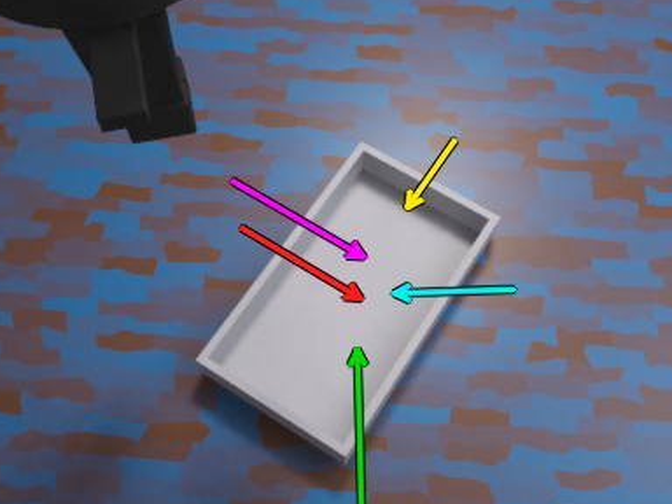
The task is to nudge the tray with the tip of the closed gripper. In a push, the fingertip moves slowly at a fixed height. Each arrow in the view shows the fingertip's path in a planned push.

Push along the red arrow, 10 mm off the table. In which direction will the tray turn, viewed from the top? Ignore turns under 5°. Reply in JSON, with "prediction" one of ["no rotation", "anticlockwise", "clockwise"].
{"prediction": "no rotation"}
